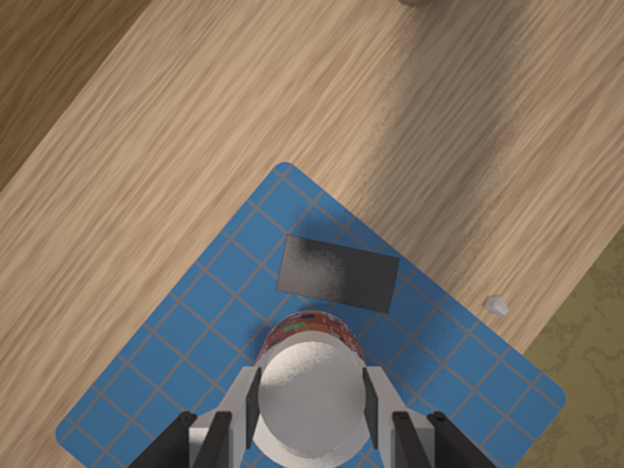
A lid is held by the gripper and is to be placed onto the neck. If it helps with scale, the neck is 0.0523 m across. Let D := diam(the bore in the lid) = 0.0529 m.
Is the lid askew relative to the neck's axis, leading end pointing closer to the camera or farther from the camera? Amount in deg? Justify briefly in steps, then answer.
Leading end at (311, 378)
20 mm back along its center line: (312, 395)
If it were straight, that would be at (311, 396)
The difference has a component of 1.7 px closer to the camera
At about 1.9 px/mm, that's 1.7 / 1.9 = 0.9 mm
Its tail end leans asin(0.9 / 20) = 3° that way, so its leading end points farther from the camera
Final answer: Farther, 3 deg
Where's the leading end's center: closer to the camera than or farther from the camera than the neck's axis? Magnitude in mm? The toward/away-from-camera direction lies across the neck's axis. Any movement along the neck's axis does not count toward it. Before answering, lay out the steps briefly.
Leading end at (311, 378), neck at (309, 420)
Gap along the axis ≈ 20.0 mm
Pushed straight on, it lands at (312, 364)
Its miss has a component of 56.2 px closer to the camera
Scale that way ≈ 1.51 px/mm
Offset = 56.2 / 1.51 = 37.2 mm
Final answer: Closer, 37.2 mm
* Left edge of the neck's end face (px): (272, 419)
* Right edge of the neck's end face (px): (347, 421)
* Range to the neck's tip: 23.2 cm
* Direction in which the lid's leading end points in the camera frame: [0.00, 0.05, 1.00]
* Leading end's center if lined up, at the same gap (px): (309, 441)
